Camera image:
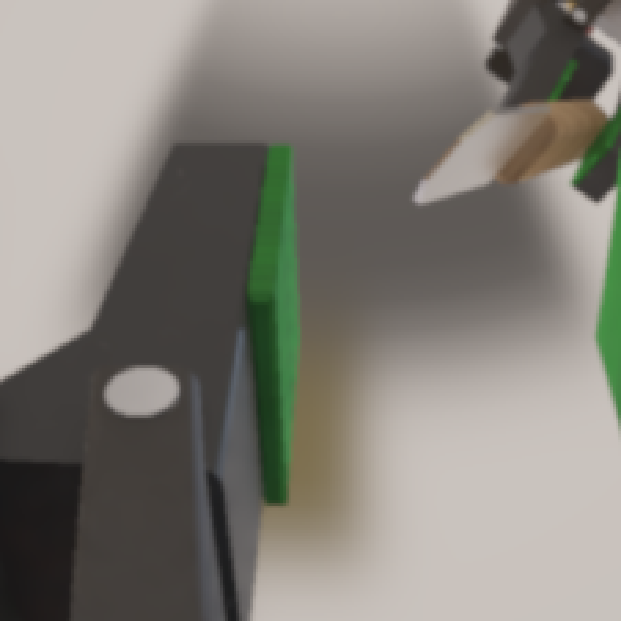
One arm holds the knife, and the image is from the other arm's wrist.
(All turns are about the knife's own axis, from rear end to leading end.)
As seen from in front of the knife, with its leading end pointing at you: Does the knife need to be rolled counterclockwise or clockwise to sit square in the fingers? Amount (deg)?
5.8° counterclockwise
